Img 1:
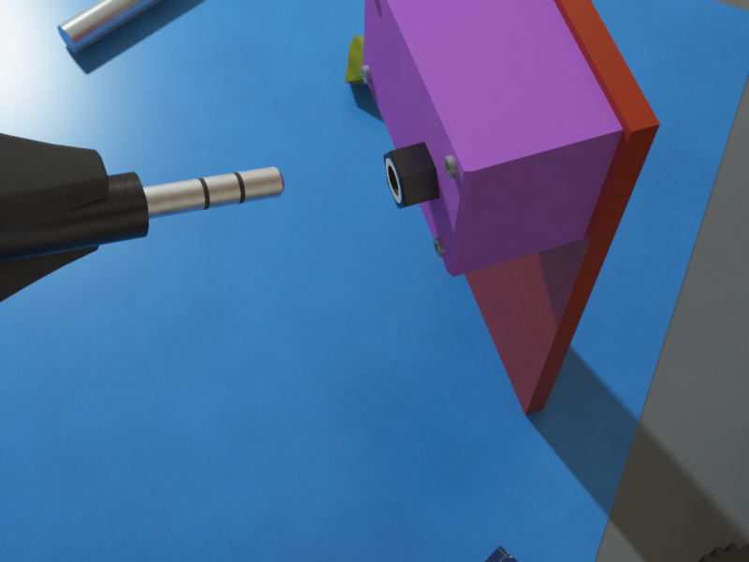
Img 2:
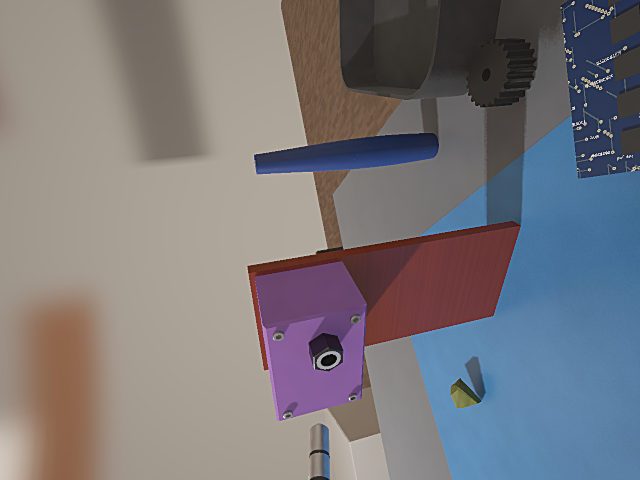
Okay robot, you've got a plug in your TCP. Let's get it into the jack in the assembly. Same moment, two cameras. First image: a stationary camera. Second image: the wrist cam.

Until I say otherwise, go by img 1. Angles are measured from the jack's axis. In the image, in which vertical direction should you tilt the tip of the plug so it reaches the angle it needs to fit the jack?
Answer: Up
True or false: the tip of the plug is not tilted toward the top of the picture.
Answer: True
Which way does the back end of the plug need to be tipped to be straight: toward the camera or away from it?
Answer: The back end needs to be tipped away from the camera.
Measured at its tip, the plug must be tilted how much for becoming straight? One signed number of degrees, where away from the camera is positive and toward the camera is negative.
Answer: -14°
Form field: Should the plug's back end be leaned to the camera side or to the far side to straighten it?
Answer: The back end should be leaned 14° to the far side.
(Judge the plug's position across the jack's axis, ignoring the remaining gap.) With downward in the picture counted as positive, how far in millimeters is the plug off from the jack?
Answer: -6.2 mm
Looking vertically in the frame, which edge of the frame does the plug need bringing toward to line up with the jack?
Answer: The bottom edge
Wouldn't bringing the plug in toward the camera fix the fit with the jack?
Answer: No
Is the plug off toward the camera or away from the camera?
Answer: toward the camera
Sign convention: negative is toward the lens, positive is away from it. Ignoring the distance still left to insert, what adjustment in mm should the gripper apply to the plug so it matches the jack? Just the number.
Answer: 8.6
